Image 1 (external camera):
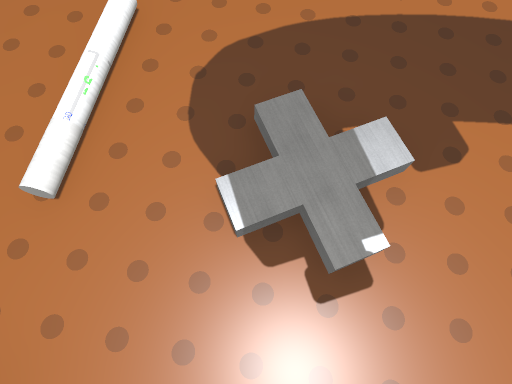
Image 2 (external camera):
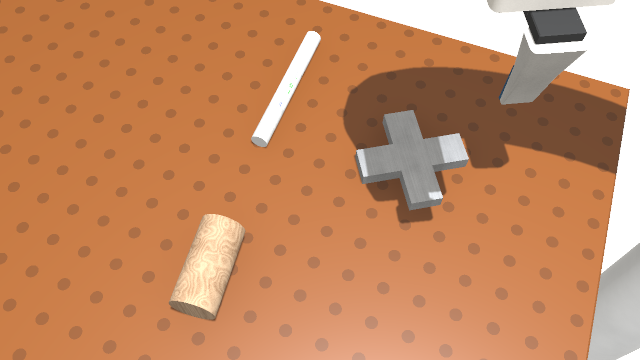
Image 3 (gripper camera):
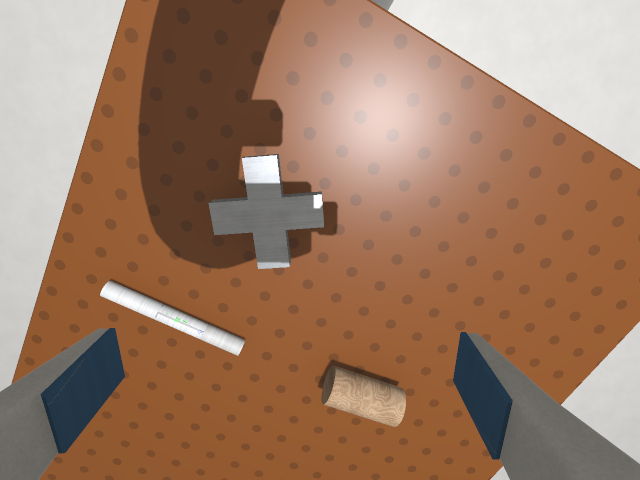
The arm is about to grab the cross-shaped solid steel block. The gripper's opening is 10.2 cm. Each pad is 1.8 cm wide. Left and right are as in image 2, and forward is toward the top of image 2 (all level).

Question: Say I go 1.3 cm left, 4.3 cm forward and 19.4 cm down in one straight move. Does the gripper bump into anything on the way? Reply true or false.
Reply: false
